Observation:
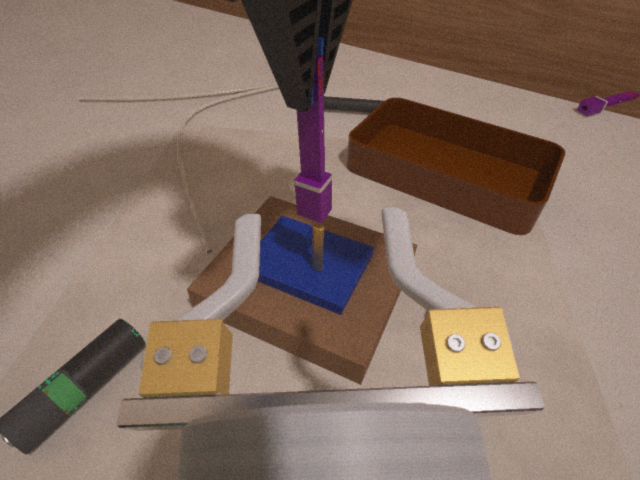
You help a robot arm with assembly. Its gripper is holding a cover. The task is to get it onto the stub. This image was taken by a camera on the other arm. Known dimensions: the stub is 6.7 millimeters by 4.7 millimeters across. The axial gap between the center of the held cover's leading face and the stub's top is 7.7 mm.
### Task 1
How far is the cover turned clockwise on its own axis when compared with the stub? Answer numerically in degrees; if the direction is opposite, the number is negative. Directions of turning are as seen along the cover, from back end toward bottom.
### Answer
3
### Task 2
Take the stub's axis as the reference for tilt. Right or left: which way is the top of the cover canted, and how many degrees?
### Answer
Left, 3 degrees
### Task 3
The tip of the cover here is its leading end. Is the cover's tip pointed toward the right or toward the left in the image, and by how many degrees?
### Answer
Toward the right, 3°
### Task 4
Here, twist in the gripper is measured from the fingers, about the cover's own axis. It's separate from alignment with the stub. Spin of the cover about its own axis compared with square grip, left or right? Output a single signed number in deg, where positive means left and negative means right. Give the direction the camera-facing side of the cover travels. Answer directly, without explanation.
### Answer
3
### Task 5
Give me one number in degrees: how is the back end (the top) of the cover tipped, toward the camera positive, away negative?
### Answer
+2°
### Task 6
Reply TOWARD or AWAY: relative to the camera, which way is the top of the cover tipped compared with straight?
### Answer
TOWARD
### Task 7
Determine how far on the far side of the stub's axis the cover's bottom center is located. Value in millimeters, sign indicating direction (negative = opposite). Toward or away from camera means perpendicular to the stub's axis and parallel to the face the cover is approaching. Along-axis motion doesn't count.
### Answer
2.7
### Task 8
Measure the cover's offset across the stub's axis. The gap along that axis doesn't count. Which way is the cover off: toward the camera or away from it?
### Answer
Away from the camera, 2.7 mm.
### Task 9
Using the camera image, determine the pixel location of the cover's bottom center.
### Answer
[314, 211]
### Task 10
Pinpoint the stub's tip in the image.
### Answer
[318, 225]
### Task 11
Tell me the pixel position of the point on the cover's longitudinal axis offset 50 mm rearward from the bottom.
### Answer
[311, 128]
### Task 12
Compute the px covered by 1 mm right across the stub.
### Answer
1.9
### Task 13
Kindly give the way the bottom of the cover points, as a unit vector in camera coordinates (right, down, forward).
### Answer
[0.02, 0.68, 0.74]
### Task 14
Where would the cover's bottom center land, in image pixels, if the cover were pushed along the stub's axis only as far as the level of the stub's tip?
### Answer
[314, 222]
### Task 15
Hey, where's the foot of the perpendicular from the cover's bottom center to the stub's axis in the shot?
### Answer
[318, 215]
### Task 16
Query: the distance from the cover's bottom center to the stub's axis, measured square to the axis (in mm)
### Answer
3.5 mm
